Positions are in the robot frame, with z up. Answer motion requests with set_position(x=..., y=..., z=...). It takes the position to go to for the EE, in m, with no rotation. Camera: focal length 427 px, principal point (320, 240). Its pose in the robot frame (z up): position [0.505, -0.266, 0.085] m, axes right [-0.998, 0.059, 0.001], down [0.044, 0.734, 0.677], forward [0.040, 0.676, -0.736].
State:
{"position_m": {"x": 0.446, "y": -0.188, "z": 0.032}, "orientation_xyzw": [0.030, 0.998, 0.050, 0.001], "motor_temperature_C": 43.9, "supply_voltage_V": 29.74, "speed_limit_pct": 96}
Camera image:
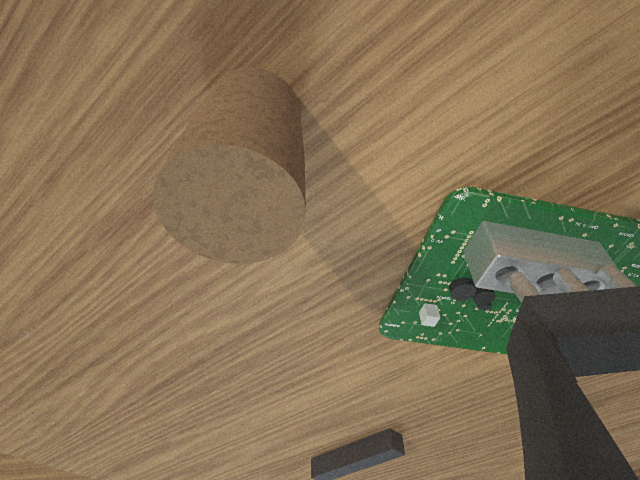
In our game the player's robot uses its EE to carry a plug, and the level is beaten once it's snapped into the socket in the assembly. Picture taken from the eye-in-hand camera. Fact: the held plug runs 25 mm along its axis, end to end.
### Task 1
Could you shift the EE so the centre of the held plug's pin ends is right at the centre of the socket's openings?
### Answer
set_position(x=0.447, y=-0.183, z=0.030)
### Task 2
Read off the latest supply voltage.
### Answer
29.74 V
